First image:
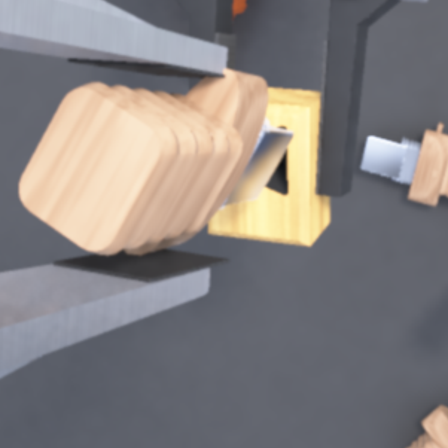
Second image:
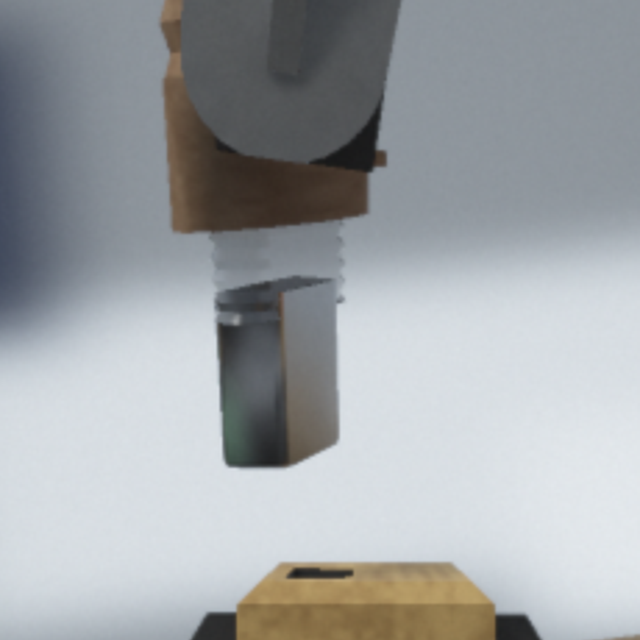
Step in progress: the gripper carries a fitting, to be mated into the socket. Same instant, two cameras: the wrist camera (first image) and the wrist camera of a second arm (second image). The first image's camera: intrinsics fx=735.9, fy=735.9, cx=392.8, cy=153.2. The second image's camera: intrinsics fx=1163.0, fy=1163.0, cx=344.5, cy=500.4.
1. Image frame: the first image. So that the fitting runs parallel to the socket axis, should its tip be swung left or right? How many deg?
right, 2°

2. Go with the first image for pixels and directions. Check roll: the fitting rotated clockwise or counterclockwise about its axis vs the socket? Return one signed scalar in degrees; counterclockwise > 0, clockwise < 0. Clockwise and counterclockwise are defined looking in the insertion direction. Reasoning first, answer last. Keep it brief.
Across its tip, its midline runs from [245, 189] to [281, 127]
Matched to the socket, that would run from [260, 194] to [266, 122]
So it's rolled about 26° clockwise
Final answer: -26

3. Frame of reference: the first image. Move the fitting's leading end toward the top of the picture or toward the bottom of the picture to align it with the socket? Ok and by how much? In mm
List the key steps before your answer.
Tip at [263, 158], socket at [273, 160]
Gap along the axis ≈ 15.5 mm
Pushed straight in, it lands at [286, 141]
Its miss has a component of 20.0 px toward the top of the picture
Scale that way ≈ 3.65 px/mm
Offset = 20.0 / 3.65 = 5.5 mm
Final answer: down, 5.5 mm

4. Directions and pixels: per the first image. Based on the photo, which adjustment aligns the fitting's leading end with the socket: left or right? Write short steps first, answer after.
Tip at [263, 158], socket at [273, 160]
Gap along the axis ≈ 15.5 mm
Pushed straight in, it lands at [286, 141]
Its miss has a component of 14.5 px right
Scale that way ≈ 3.6 px/mm
Offset = 14.5 / 3.6 = 4.0 mm
Final answer: left

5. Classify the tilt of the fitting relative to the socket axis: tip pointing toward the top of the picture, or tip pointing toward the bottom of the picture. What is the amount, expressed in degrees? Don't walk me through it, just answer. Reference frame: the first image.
down, 16°

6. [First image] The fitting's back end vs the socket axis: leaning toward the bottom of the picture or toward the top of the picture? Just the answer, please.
up

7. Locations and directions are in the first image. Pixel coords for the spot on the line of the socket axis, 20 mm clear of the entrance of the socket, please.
[241, 185]

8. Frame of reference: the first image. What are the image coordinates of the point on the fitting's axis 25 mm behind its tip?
[220, 161]

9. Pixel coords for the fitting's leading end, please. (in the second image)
[288, 452]

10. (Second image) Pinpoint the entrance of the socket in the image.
[321, 573]

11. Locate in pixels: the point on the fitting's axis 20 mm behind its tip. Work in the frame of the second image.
[282, 290]

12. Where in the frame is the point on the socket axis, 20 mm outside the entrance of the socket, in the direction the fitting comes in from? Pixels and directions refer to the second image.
[321, 418]

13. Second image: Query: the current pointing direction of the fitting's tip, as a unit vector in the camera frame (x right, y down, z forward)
[0.02, 0.96, 0.29]

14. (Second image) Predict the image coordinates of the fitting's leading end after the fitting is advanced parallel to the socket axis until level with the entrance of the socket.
[288, 576]
